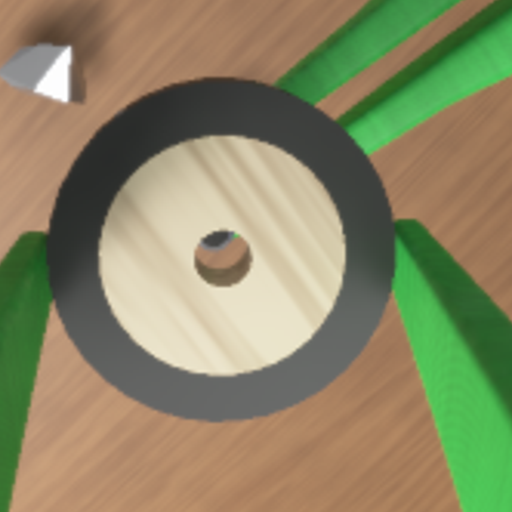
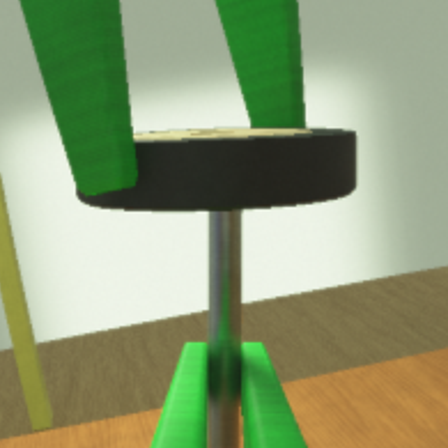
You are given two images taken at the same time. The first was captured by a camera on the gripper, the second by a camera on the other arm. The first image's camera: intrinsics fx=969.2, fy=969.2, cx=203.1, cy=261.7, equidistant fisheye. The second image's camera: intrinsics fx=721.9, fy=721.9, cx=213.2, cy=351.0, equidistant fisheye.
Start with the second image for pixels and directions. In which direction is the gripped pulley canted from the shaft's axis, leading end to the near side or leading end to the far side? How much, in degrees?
far side, 1°
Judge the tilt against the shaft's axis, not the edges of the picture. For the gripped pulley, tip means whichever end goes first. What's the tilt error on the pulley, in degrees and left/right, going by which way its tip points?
2° right
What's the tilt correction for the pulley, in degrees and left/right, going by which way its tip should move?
2° left
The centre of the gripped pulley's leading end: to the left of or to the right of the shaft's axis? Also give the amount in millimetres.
left, 1.7 mm
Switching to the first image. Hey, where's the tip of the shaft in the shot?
(213, 232)
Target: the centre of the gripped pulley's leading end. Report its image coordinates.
(219, 242)
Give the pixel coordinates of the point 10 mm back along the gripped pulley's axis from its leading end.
(222, 257)
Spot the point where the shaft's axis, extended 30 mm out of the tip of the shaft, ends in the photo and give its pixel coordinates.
(216, 276)
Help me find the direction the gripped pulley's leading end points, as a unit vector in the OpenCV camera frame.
[-0.03, -0.24, 0.97]
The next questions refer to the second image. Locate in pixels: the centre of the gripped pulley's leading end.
(216, 191)
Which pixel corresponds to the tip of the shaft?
(225, 197)
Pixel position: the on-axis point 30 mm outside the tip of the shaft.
(225, 38)
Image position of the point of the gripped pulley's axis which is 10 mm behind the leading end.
(214, 138)
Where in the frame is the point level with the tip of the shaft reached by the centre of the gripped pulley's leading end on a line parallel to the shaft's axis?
(216, 197)
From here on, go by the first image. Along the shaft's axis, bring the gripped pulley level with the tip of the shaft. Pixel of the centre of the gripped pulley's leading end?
(219, 240)
